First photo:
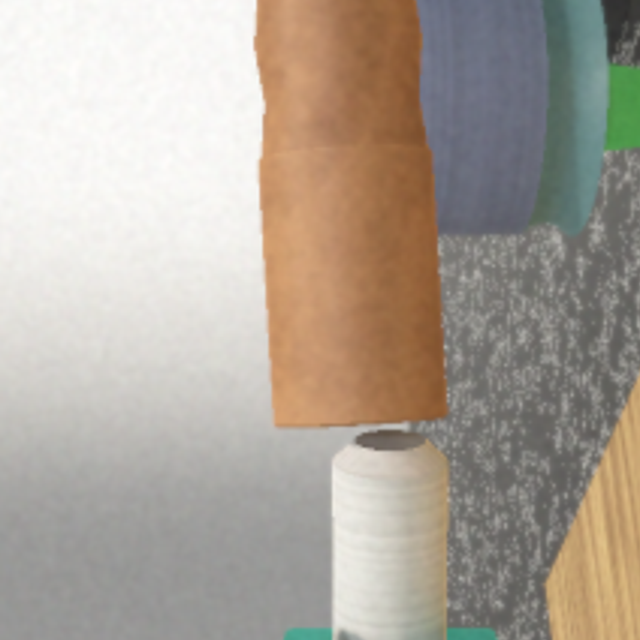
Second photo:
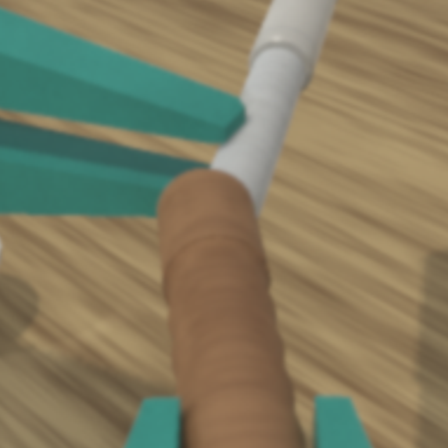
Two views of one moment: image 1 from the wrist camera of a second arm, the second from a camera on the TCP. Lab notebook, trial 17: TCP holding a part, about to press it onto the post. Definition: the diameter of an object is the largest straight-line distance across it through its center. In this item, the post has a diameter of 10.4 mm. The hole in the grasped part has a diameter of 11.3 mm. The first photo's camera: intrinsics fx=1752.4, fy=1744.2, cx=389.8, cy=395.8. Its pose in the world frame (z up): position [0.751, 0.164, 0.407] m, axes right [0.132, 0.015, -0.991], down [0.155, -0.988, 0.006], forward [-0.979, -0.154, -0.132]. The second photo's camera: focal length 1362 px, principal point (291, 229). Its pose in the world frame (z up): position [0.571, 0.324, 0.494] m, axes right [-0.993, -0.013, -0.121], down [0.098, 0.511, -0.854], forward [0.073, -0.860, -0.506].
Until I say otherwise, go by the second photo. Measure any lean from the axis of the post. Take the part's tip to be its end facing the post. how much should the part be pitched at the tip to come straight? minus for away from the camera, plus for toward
+8.3°
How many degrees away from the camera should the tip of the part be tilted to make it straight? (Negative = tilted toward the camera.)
-8.3°
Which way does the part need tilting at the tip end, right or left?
Right
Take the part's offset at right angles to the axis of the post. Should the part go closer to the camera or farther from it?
Farther
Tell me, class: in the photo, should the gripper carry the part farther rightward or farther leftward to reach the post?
It should carry it farther rightward.
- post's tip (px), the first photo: (390, 440)
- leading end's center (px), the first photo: (360, 422)
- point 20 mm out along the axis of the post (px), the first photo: (390, 221)
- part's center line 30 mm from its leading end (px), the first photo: (340, 83)
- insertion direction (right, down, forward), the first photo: [0.00, 0.96, 0.28]
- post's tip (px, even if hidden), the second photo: (224, 220)
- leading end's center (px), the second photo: (205, 212)
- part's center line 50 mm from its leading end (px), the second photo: (232, 385)
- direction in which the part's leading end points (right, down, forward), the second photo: [-0.12, -0.44, 0.89]
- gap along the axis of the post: 2.4 mm
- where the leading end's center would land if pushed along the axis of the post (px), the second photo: (208, 205)
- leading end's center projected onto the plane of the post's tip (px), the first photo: (361, 448)
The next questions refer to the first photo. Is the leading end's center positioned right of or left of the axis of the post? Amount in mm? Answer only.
left, 2.6 mm
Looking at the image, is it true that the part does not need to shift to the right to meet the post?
No
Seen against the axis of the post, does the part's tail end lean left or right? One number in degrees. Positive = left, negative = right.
3.3
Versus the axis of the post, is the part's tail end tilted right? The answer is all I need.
no
